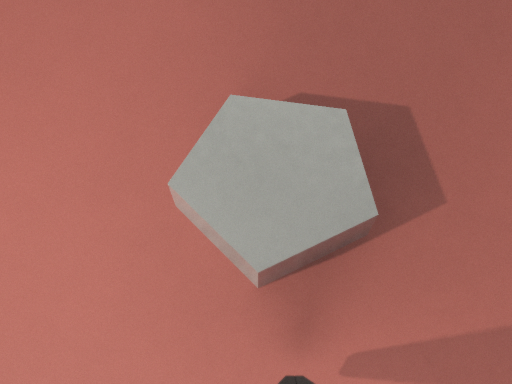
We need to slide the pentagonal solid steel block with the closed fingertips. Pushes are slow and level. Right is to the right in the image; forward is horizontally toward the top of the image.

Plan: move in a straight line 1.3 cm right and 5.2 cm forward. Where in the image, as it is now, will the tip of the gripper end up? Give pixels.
(325, 213)

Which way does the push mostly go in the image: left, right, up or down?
up

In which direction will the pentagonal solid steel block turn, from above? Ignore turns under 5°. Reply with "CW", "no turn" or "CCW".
CCW
